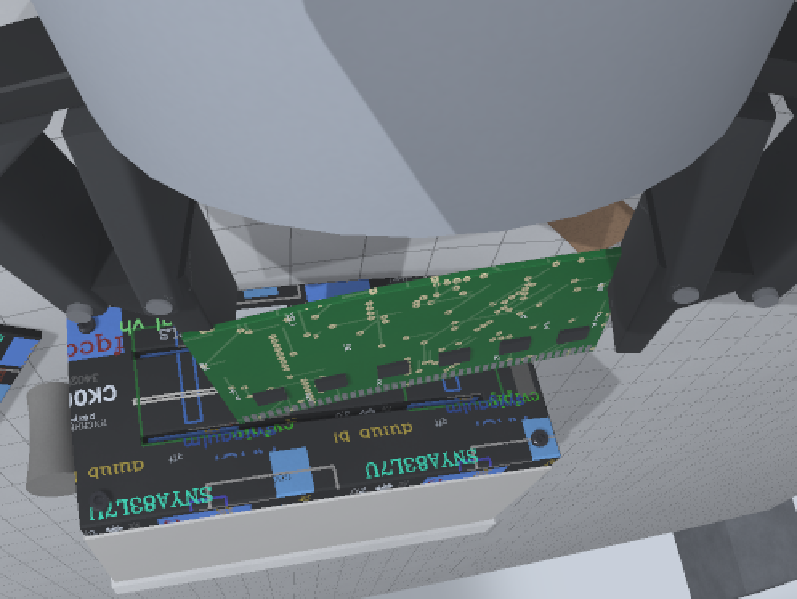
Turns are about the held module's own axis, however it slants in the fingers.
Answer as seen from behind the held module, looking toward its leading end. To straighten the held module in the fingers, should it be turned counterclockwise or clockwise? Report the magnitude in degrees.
clockwise, 11 deg

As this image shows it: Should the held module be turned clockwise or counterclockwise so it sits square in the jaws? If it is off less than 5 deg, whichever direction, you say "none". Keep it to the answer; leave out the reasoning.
clockwise

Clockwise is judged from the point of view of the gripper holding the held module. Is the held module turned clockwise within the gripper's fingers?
no
